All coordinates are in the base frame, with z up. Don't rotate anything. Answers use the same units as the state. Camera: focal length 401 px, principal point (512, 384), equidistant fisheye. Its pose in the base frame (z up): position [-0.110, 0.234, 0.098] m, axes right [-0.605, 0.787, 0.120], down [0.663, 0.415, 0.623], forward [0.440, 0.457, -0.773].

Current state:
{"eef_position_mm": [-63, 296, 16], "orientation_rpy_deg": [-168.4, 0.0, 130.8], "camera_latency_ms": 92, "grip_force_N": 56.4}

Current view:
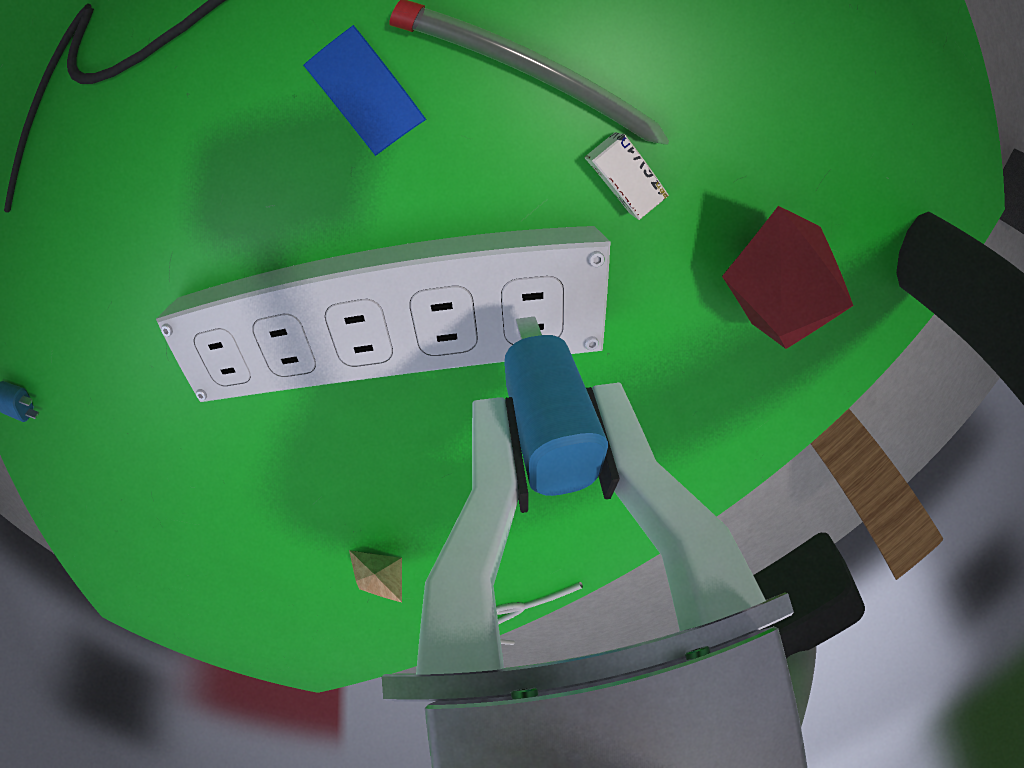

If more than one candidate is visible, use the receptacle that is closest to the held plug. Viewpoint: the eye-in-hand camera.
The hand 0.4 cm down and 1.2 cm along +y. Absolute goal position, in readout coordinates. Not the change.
[-63, 308, 12]
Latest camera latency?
92 ms
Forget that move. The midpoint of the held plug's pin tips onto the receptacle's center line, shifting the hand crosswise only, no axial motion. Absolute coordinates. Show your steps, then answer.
Now at [-63, 296, 16]
Move by [-4, 3, 0]
x: -63 - 4 = -67
y: 296 + 3 = 299
z: 16 + 0 = 16
=> [-67, 299, 16]
